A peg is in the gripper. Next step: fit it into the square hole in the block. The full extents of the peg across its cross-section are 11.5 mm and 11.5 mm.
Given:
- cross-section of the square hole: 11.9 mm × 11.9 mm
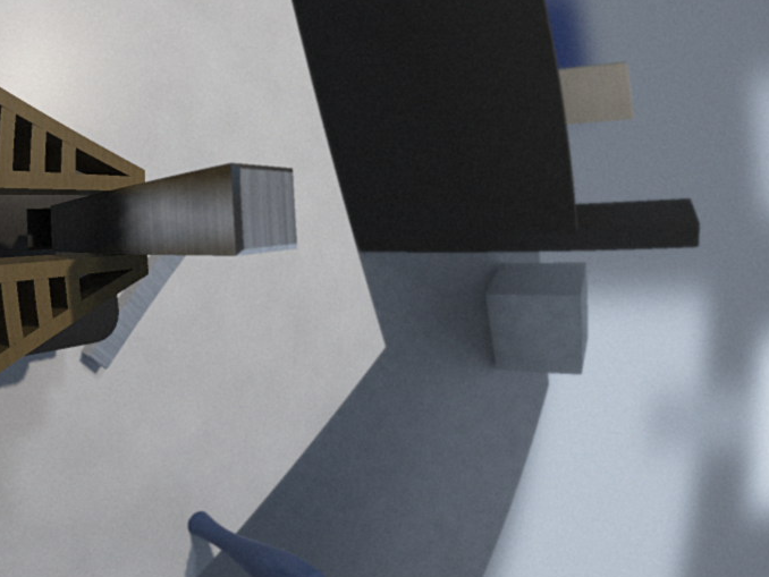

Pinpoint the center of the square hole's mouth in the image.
(45, 228)

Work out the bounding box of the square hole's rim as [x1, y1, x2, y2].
[26, 208, 63, 250]

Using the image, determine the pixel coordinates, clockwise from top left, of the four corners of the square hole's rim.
(26, 208), (62, 208), (63, 248), (28, 250)

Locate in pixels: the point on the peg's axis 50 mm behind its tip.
(163, 218)

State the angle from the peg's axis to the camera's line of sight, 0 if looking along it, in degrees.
19.5 degrees

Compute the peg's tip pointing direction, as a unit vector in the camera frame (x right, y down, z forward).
[-0.87, 0.07, 0.49]

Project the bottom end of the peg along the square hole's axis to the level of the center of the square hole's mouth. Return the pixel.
(51, 228)

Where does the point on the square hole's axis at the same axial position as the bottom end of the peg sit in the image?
(63, 228)

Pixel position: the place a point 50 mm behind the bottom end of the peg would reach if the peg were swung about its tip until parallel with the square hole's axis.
(163, 226)

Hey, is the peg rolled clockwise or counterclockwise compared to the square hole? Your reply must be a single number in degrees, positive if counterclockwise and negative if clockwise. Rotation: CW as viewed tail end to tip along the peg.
0.0

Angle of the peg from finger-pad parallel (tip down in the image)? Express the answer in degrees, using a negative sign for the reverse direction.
1.6

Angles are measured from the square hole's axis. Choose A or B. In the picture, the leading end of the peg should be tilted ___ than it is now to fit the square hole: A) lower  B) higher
B

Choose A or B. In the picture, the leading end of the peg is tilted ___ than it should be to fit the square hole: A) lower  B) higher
A

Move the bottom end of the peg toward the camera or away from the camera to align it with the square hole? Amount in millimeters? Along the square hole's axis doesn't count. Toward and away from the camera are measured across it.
Toward, 1.9 mm

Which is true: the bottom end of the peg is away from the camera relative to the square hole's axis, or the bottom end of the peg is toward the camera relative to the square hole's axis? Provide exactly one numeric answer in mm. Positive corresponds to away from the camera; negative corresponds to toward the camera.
1.9
